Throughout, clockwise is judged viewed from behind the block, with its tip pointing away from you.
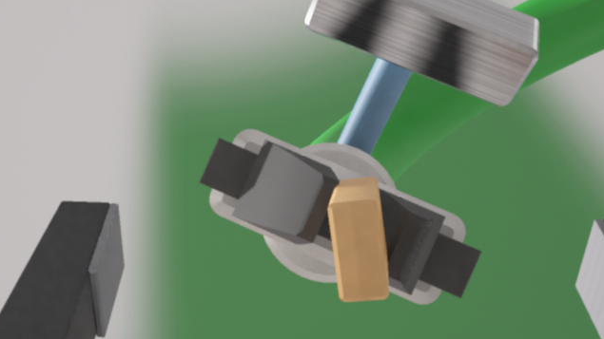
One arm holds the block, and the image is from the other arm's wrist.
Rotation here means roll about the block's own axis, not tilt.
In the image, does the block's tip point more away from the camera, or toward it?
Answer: toward
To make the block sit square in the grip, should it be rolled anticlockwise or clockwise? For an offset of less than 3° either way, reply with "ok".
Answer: anticlockwise
